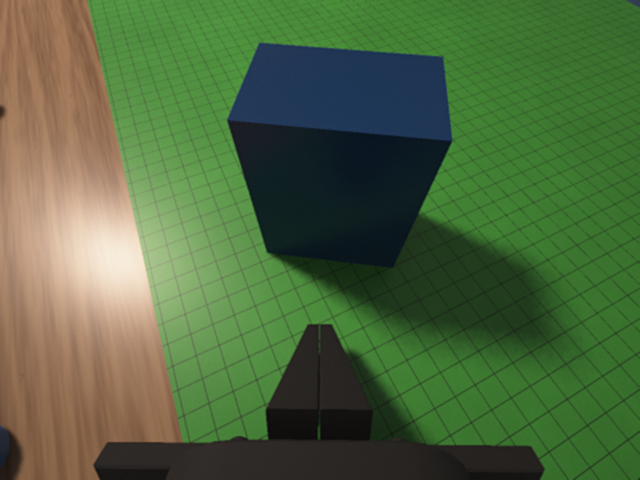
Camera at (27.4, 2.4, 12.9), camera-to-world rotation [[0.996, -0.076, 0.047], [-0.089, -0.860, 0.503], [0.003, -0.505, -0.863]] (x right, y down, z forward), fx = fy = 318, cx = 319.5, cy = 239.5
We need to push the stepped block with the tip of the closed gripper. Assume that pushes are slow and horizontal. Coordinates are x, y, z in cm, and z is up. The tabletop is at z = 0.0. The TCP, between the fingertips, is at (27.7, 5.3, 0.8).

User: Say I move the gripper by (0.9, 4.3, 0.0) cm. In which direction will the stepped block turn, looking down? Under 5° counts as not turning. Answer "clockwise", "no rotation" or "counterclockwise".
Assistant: no rotation
